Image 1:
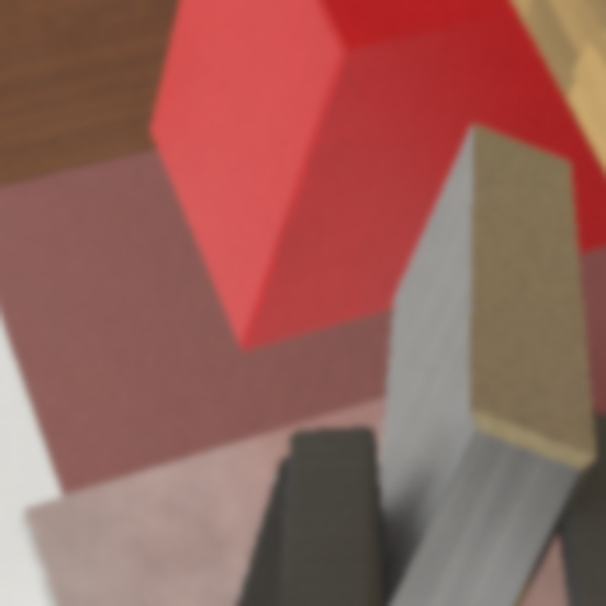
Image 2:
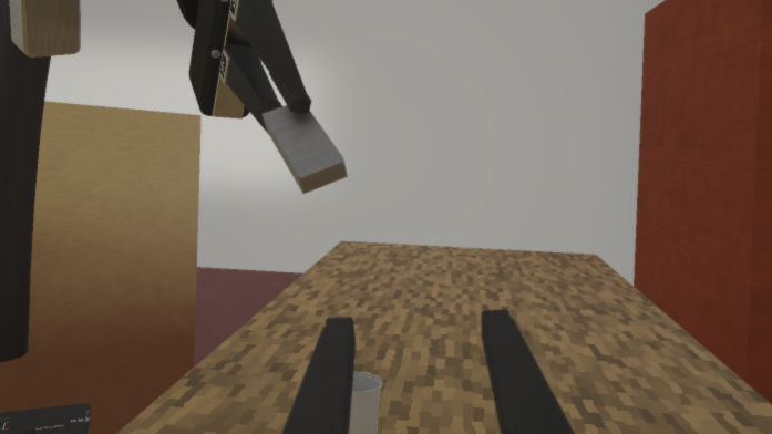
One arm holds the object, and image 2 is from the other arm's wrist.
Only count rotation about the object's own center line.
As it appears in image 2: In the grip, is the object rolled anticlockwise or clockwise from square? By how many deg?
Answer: Anticlockwise, 26 degrees

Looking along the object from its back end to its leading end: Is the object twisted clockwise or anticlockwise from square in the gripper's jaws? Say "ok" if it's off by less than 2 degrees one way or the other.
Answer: Clockwise

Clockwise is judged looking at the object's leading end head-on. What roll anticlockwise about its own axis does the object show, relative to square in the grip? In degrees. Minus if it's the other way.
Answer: +26
